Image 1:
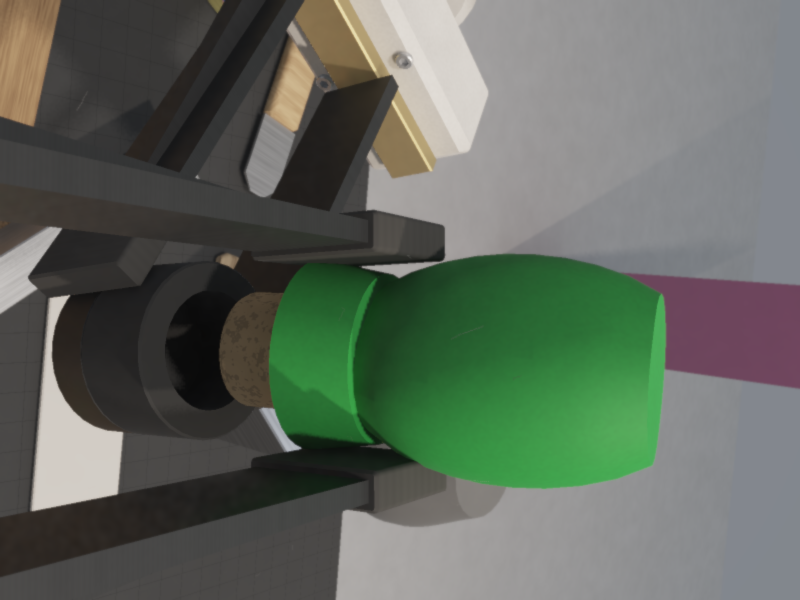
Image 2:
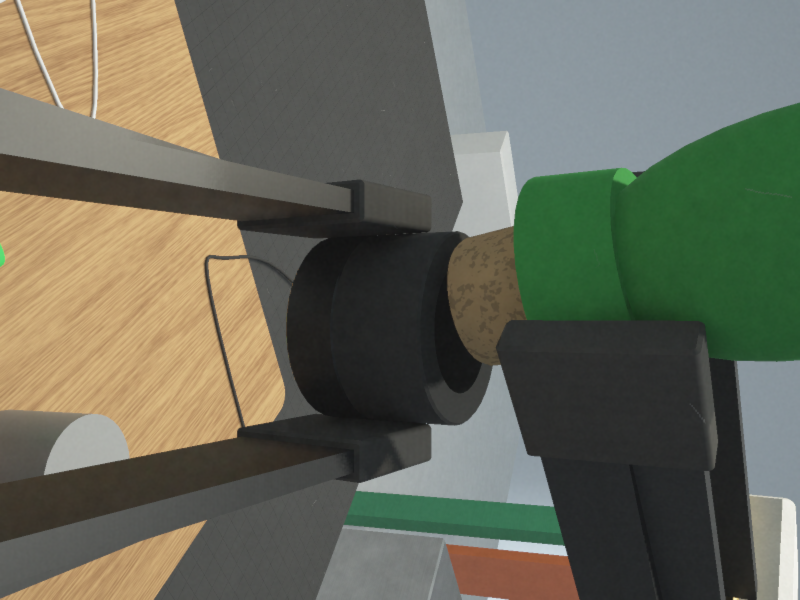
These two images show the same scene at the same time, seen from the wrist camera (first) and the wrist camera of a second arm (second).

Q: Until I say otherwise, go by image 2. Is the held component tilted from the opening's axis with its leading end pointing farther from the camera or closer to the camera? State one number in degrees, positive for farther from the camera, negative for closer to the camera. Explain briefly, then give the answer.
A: If it were straight, the held component would be seen about 68° from end-on
It's seen about 65° from end-on
Its rear end leans 68 - 65 = 3° closer to the camera, so its leading end points farther from the camera
Answer: 3

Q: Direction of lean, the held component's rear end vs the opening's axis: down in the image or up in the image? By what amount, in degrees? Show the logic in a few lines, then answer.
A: Leading end at (478, 302)
30 mm back along its center line: (672, 261)
If it were straight, that would be at (679, 301)
The difference has a component of 39.2 px up in the image
At about 7.25 px/mm, that's 39.2 / 7.25 = 5.4 mm
Its rear end leans asin(5.4 / 30) = 10° that way, so its leading end points down in the image
Answer: 10 degrees up
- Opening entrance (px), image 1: (212, 350)
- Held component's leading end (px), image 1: (251, 348)
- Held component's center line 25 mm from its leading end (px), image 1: (378, 358)
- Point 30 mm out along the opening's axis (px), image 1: (348, 351)
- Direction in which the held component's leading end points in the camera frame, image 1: [-0.92, -0.04, 0.39]
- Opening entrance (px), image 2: (462, 328)
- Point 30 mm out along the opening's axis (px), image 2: (652, 330)
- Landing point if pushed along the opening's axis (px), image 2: (453, 302)
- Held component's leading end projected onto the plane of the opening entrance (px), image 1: (234, 348)

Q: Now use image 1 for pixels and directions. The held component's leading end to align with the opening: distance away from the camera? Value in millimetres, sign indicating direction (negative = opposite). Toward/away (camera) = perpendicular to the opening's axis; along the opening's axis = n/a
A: -5.4

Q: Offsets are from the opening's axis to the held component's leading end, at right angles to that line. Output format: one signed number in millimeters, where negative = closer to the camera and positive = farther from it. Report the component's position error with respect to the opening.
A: 5.4
